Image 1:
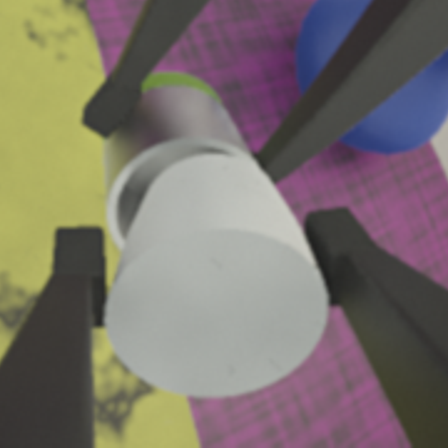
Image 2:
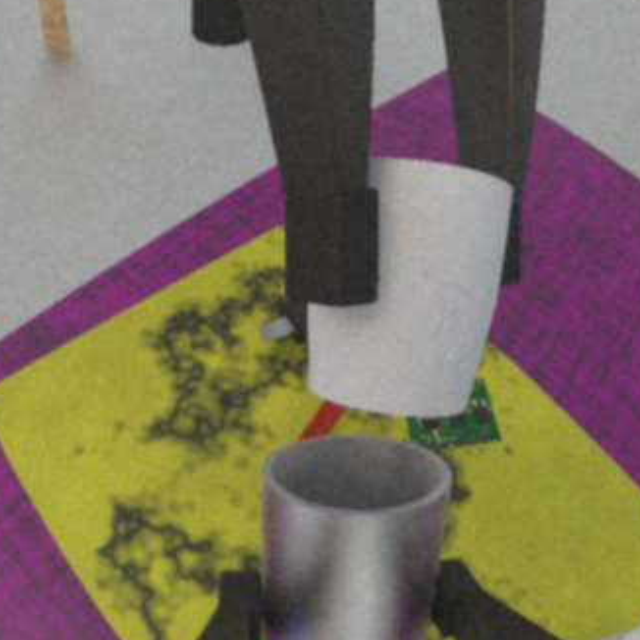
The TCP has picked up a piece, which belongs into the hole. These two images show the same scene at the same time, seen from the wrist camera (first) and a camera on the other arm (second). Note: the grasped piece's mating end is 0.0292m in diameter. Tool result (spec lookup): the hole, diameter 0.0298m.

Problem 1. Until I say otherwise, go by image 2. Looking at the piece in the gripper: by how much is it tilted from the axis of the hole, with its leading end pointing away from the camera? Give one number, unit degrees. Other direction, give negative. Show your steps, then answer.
If it were straight, the piece would be seen about 73° from end-on
It's seen about 79° from end-on
Its rear end leans 79 - 73 = 6° farther from the camera, so its leading end points closer to the camera
Answer: -6
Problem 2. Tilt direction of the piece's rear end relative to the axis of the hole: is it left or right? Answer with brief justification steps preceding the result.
Leading end at [387, 395]
30 mm back along its center line: [411, 202]
If it were straight, that would be at [393, 199]
The difference has a component of 18.9 px right
At about 6.54 px/mm, that's 18.9 / 6.54 = 2.9 mm
Its rear end leans asin(2.9 / 30) = 6° that way, so its leading end points left
Answer: Right
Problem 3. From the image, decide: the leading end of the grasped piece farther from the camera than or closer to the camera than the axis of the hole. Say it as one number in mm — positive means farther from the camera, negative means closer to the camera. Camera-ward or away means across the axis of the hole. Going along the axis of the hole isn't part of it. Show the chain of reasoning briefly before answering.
Image 2: leading end at [387, 395], hole at [356, 469]
Image 1: leading end at [210, 214], hole at [188, 210]
Let g be the gap along the axis, d the offset away from image 2's camera, and s the offset to the right in image 2
s ≈ 4.3 mm
In image 2 it looks 11.6 mm out along the axis: 0.91 g + 0.42 d - 0.01 s = 11.6
In image 1 it looks 3.5 mm across the axis (right is positive): -0.9 d - 0.43 s = 3.5
Solving: g = 15.5 mm, d = -5.9 mm
Answer: -5.9
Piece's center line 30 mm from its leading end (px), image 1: [216, 307]
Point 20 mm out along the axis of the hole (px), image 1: [203, 260]
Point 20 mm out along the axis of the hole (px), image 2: [362, 358]
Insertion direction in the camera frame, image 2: [0.00, 0.99, 0.10]
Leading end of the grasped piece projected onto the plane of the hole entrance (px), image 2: [381, 485]
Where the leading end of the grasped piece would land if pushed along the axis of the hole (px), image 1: [198, 179]
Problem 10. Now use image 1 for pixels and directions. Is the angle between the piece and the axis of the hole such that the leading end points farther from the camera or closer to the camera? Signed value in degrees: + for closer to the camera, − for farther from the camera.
-3
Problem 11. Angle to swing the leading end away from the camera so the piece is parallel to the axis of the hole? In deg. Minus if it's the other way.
-3
